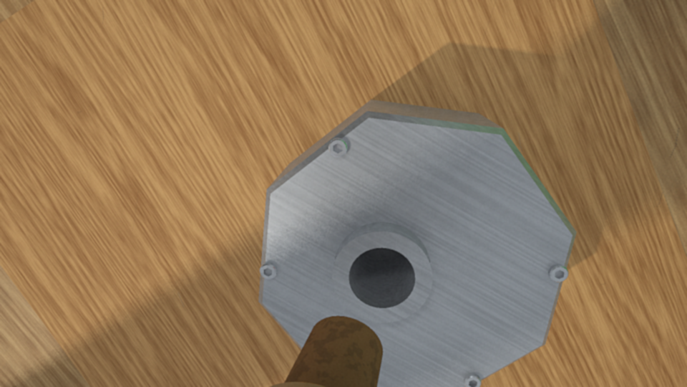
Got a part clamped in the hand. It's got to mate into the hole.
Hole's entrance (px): [381, 278]
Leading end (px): [345, 345]
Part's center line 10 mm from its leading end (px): [336, 373]
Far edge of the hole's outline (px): [379, 308]
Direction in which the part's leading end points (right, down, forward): [0.25, -0.43, 0.87]
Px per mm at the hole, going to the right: 2.9
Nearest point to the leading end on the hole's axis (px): [380, 342]
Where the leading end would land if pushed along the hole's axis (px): [354, 281]
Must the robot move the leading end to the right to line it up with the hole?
Yes
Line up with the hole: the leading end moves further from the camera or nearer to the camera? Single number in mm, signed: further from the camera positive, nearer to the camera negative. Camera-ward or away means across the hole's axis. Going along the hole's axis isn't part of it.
-2.0
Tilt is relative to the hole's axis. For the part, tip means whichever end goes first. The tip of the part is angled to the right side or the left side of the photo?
It is angled to the right side.
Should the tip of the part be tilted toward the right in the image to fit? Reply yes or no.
no
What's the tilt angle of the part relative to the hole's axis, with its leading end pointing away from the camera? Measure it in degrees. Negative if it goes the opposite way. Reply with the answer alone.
-11
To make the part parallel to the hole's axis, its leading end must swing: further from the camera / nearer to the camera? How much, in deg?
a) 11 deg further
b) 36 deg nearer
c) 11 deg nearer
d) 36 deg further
a
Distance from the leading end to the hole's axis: 9.6 mm
